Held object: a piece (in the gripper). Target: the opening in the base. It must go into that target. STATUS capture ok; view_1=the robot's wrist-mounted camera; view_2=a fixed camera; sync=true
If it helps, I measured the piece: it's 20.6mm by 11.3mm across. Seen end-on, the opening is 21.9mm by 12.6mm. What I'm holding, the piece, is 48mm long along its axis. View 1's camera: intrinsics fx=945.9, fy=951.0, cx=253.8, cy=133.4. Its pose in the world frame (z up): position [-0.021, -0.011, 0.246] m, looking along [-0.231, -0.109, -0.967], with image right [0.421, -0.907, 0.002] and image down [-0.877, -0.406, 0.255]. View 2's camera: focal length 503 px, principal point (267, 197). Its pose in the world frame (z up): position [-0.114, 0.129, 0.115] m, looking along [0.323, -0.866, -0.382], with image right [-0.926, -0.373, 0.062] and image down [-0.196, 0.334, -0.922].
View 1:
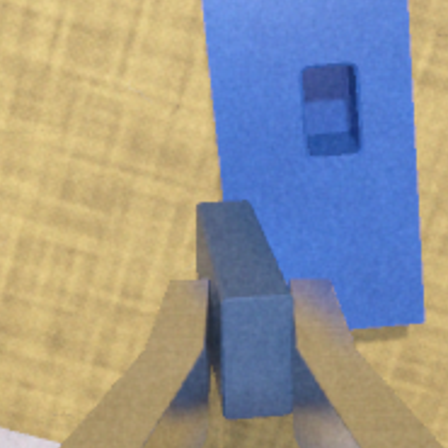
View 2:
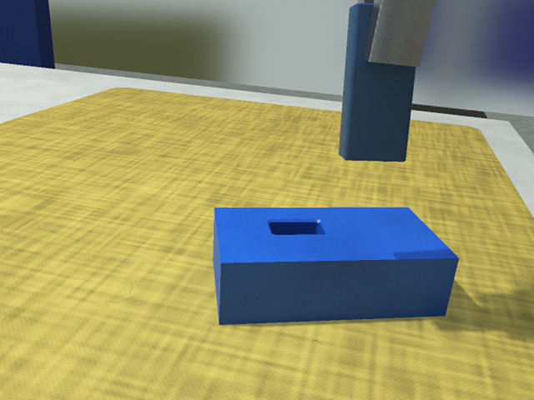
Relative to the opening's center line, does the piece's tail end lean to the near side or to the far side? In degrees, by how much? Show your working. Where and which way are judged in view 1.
Tip at (223, 248)
30 mm back along its center line: (243, 310)
If it were straight, that would be at (218, 313)
The difference has a component of 0.1 px to the near side
At about 5.33 px/mm, that's 0.1 / 5.33 = 0.0 mm
Its tail end leans asin(0.0 / 30) = 0° that way
=> 0°
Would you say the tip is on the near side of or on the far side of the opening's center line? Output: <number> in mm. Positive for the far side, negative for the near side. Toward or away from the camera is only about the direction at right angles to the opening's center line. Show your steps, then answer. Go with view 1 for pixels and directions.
View 1: tip at (223, 248), opening at (331, 112)
View 2: tip at (371, 158), opening at (297, 226)
Let g be the gap along the axis, d the offset away from view 1's camera, and s the offset to the right in view 1
s ≈ -26.6 mm
In view 1 it looks 18.9 mm out along the axis: 0.25 g + 0.94 d + 0.23 s = 18.9
In view 2 it looks 25.3 mm out along the axis: 0.9 g + 0.11 d + 0.42 s = 25.3
Solving: g = 38.5 mm, d = 16.4 mm
=> 16.4
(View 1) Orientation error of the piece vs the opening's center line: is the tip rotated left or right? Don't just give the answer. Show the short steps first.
Tip at (223, 248)
30 mm back along its center line: (243, 310)
If it were straight, that would be at (218, 313)
The difference has a component of 24.3 px right
At about 5.75 px/mm, that's 24.3 / 5.75 = 4.2 mm
Its tail end leans asin(4.2 / 30) = 8° that way, so its tip points left
=> Left
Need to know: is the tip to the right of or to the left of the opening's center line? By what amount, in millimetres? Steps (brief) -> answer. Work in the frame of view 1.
Tip at (223, 248), opening at (331, 112)
Gap along the axis ≈ 38.4 mm
Pushed straight in, it lands at (228, 189)
Its miss has a component of 110.5 px left
Scale that way ≈ 4.15 px/mm
Offset = 110.5 / 4.15 = 26.6 mm
=> 26.6 mm left
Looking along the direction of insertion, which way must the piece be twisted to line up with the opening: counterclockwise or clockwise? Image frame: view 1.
counterclockwise
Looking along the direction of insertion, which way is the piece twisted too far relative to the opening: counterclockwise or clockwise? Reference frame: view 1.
clockwise
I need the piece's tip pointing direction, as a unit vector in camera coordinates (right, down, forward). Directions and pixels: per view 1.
[-0.14, -0.24, 0.96]
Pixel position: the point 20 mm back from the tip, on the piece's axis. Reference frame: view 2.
(376, 98)
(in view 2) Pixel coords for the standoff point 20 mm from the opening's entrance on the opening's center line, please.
(301, 181)
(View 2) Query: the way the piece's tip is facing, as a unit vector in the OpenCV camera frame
[-0.04, 0.97, 0.25]
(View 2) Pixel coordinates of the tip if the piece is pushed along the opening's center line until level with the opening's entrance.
(356, 258)
